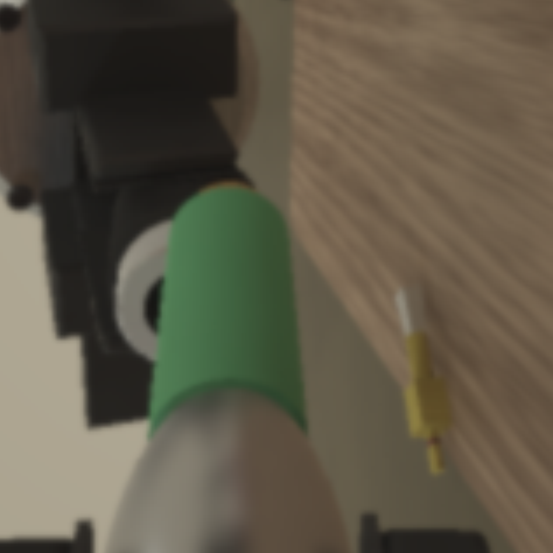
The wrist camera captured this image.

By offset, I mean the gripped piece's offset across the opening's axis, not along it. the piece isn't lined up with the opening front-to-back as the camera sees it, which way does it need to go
back, away from the camera

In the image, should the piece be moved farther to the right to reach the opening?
No

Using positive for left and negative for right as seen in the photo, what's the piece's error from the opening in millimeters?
-5.3 mm

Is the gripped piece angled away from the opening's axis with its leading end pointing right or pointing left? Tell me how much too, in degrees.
Right, 3 degrees

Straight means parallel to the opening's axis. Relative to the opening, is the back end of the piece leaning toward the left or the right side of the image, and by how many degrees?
Toward the left side, 3 degrees
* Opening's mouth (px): [190, 307]
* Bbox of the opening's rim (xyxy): [146, 269, 234, 345]
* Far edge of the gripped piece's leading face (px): [231, 252]
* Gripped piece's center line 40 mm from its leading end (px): [228, 446]
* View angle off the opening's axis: 33 degrees
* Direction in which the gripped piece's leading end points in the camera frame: [-0.06, -0.37, 0.93]
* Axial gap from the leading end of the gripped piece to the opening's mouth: 0.9 mm
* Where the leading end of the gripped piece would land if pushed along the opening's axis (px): [229, 214]
